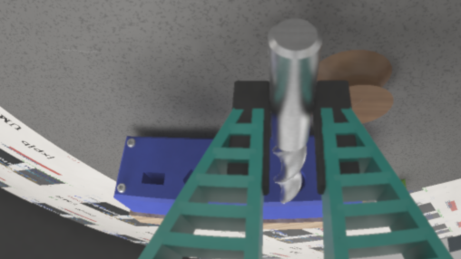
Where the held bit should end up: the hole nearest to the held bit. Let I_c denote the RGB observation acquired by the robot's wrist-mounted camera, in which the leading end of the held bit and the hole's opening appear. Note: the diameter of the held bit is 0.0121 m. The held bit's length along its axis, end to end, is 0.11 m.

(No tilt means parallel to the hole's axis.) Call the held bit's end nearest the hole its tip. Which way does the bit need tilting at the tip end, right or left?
Right
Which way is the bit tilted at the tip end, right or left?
Left
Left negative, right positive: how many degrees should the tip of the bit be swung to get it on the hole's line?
4°
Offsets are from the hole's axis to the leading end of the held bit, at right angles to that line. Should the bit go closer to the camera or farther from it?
Farther
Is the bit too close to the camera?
Yes.
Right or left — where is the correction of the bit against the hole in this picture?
Right
